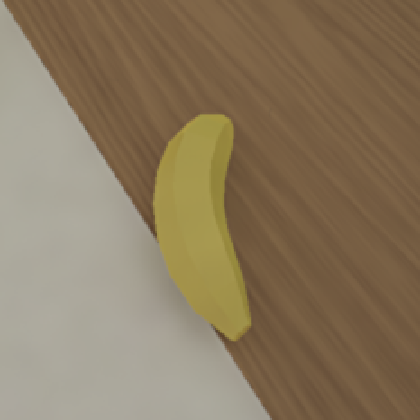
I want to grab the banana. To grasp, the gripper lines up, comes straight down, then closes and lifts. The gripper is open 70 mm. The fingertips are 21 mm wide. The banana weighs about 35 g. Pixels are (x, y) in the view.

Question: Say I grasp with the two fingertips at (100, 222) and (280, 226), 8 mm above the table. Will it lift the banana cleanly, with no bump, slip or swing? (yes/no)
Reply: yes
